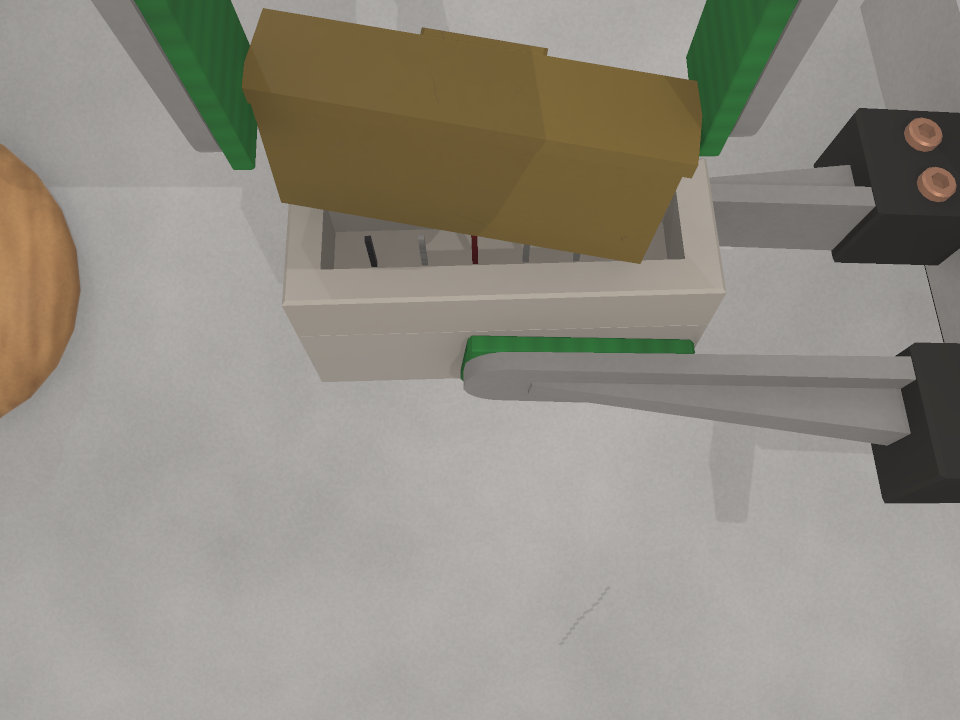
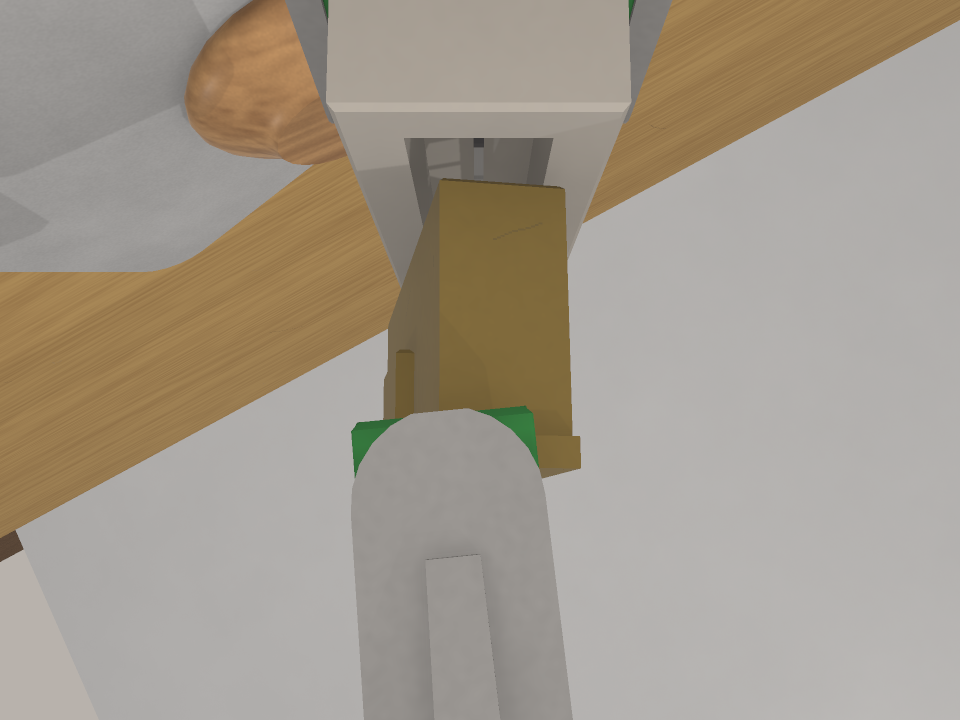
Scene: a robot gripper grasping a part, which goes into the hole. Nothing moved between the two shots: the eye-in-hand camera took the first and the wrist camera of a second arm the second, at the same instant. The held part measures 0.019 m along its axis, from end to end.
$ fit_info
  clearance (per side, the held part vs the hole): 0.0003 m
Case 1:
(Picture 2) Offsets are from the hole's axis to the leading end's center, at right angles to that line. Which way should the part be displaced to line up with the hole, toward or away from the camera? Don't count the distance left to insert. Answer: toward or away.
toward
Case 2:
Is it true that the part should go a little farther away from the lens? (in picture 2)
No
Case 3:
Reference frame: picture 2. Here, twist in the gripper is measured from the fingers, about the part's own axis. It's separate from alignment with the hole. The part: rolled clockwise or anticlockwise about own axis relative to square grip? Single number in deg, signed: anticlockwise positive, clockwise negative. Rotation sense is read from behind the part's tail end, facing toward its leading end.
-11
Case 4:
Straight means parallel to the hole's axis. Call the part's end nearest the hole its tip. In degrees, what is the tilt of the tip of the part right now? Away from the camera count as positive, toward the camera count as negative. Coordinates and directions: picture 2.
+4°
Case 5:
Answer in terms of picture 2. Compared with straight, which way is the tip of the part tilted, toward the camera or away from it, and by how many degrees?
Away from the camera, 4°
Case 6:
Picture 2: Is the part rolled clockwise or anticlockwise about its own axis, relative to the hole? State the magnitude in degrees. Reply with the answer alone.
11 deg clockwise
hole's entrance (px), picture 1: [501, 227]
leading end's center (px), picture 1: [466, 201]
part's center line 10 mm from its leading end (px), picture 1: [470, 146]
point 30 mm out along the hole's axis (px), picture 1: [505, 27]
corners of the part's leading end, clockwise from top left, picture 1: [300, 139], [646, 198], [639, 265], [281, 204]
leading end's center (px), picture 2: [455, 270]
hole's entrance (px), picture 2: [478, 232]
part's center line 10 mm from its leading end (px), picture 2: [455, 381]
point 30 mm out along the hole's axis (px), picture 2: [478, 598]
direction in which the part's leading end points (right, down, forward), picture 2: [-0.01, -0.98, 0.21]
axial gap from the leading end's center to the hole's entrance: 2 mm
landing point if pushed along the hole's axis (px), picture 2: [455, 244]
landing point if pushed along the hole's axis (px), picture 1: [467, 212]
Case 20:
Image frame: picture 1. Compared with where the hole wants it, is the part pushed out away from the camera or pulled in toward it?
Pushed out
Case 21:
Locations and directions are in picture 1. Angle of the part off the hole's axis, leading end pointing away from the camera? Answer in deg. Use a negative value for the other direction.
0
